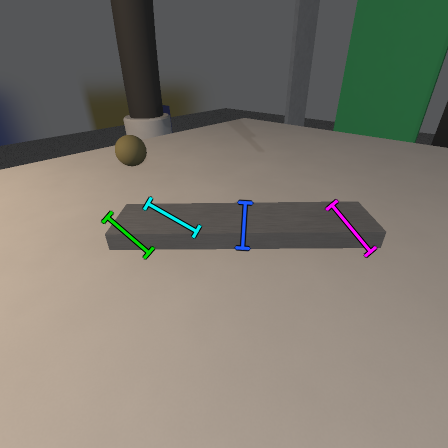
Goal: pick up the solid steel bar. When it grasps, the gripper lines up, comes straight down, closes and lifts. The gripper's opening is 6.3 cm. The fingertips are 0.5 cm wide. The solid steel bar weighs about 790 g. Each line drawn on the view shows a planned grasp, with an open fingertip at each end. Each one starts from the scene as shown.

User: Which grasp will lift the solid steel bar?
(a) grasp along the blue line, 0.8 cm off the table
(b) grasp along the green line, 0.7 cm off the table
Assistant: (a)
